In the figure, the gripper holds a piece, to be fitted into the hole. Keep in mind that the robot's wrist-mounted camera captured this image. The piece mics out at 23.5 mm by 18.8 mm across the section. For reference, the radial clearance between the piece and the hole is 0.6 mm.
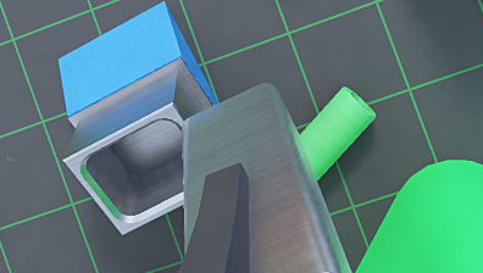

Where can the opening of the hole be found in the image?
[146, 172]
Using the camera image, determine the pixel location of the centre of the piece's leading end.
[241, 133]
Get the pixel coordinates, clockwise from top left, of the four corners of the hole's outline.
[78, 164], [168, 117], [212, 179], [125, 224]
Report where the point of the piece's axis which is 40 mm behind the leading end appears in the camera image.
[267, 259]
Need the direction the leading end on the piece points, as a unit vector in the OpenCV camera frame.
[-0.13, -0.28, 0.95]
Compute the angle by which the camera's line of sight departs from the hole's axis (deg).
36.7°
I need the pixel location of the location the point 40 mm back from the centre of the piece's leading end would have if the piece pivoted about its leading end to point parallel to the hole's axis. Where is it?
[250, 268]
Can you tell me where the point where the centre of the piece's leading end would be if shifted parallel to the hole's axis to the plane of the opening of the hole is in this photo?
[241, 127]
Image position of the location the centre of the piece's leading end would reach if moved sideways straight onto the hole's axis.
[145, 179]
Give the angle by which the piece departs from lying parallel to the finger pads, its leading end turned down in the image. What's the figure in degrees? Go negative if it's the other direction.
0.5
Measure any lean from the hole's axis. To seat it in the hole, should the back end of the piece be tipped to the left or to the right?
left
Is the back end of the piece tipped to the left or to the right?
right
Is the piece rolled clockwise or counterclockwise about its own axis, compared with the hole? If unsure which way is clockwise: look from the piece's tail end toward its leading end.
clockwise
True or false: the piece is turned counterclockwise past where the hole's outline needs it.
False
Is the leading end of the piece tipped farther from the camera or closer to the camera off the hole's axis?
farther
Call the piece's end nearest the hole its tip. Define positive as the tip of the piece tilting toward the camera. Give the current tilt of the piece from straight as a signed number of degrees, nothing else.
-2.6
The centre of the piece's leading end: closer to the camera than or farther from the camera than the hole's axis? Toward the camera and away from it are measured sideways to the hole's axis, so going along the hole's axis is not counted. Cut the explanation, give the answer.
closer
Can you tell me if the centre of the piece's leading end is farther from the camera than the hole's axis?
no
